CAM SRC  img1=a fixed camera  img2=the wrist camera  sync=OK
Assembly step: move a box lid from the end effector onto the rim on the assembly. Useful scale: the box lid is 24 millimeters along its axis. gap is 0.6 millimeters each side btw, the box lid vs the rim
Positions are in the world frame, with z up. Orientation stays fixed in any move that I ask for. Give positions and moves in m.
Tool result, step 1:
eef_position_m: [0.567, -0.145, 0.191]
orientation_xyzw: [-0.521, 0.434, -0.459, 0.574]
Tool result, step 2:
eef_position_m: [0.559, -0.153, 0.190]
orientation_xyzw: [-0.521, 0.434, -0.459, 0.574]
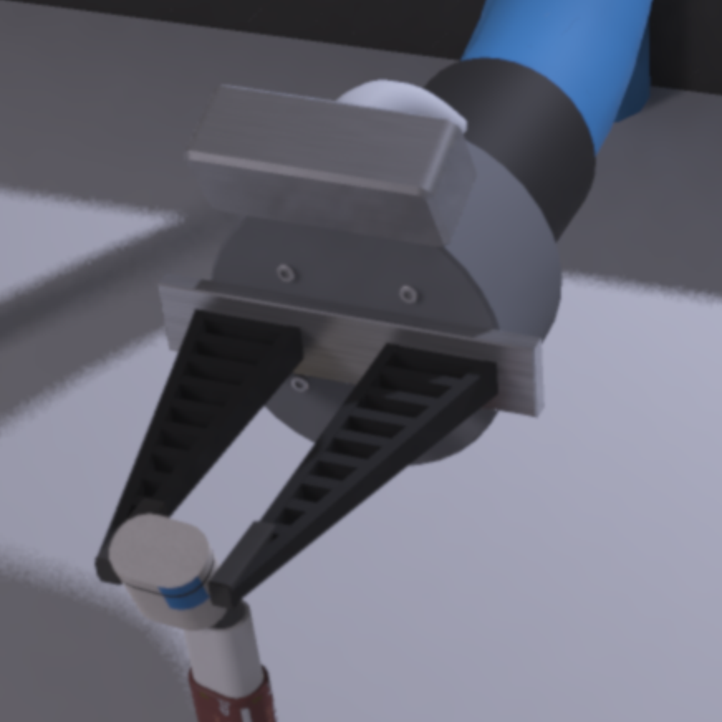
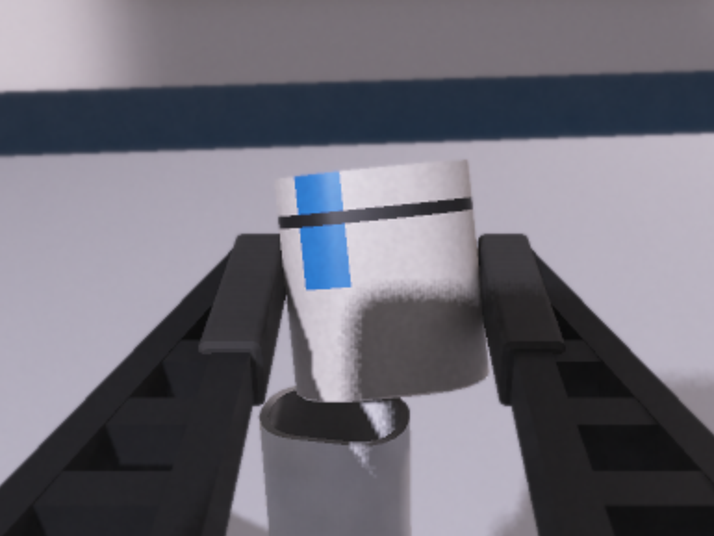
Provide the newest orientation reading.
[-0.521, 0.434, -0.459, 0.574]
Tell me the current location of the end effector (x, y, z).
[0.559, -0.153, 0.190]
